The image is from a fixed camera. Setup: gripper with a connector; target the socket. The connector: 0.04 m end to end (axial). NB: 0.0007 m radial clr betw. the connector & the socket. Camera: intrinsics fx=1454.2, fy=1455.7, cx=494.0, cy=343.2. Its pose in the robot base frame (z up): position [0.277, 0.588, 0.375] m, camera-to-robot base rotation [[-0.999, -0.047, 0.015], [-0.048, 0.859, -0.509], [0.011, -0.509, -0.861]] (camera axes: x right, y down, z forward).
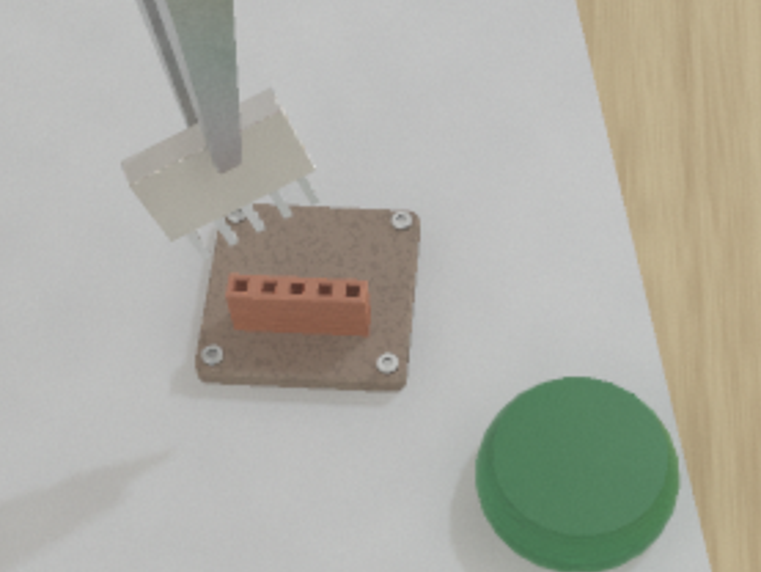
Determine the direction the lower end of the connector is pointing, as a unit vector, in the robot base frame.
[-0.24, -0.01, -0.97]
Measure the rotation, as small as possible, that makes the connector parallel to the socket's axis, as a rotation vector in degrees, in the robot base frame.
[1, -14, 0]
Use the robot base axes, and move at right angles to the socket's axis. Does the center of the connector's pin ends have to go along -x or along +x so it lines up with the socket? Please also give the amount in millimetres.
-x, 6 mm
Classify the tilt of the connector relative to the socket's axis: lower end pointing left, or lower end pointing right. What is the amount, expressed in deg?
Right, 14°
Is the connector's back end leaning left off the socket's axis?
Yes
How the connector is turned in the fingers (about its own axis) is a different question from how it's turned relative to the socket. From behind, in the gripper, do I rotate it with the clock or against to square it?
against
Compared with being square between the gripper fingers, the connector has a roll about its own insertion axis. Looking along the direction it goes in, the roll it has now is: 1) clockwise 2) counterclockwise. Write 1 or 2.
1
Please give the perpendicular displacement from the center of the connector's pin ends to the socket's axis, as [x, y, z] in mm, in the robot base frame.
[-5.9, -2.1, 0.0]
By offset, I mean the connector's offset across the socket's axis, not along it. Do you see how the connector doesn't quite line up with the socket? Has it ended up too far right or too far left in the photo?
It's ended up too far left.
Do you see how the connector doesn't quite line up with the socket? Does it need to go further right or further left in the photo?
It needs to go further right.
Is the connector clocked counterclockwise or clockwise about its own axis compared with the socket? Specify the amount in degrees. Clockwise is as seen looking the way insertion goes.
Counterclockwise, 26°
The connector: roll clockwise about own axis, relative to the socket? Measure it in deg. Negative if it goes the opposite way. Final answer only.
-26
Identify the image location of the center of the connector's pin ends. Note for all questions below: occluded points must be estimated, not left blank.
[260, 227]
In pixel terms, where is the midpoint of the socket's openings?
[296, 287]
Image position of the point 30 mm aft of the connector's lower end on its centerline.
[215, 159]
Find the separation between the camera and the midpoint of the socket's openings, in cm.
41.8 cm
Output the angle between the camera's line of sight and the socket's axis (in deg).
33°
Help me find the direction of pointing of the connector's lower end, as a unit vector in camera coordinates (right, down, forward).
[0.23, 0.49, 0.84]
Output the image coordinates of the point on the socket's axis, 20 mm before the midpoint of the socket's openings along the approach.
[288, 247]
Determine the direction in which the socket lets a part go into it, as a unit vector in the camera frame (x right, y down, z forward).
[-0.01, 0.51, 0.86]
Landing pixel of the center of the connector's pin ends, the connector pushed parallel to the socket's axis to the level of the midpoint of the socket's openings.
[274, 292]
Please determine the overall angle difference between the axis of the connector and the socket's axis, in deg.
14°
